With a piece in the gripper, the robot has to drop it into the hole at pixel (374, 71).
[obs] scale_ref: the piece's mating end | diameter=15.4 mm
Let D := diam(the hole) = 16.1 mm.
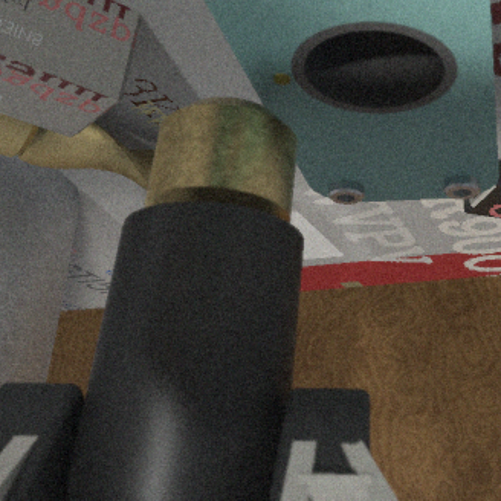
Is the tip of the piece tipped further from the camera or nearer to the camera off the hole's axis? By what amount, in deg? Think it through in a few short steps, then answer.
If it were straight, the piece would be seen about 61° from end-on
It's seen about 61° from end-on
Its tail end leans 61 - 61 = 0°
Answer: 0°

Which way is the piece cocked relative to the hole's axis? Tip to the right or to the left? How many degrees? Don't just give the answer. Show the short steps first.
Tip at [232, 121]
30 mm back along its center line: [191, 398]
If it were straight, that would be at [191, 398]
The difference has a component of 0.1 px to the left
At about 10.85 px/mm, that's 0.1 / 10.85 = 0.0 mm
Its tail end leans asin(0.0 / 30) = 0° that way
Answer: 0°

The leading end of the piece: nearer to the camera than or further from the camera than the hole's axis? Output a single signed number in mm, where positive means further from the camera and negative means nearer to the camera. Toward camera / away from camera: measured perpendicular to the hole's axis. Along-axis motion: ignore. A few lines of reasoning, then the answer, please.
Tip at [232, 121], hole at [374, 71]
Gap along the axis ≈ 4.5 mm
Pushed straight in, it lands at [237, 87]
Its miss has a component of 28.6 px further from the camera
Scale that way ≈ 4.59 px/mm
Offset = 28.6 / 4.59 = 6.2 mm
Answer: 6.2
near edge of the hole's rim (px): [384, 30]
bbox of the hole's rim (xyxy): [304, 29, 445, 107]
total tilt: 0°
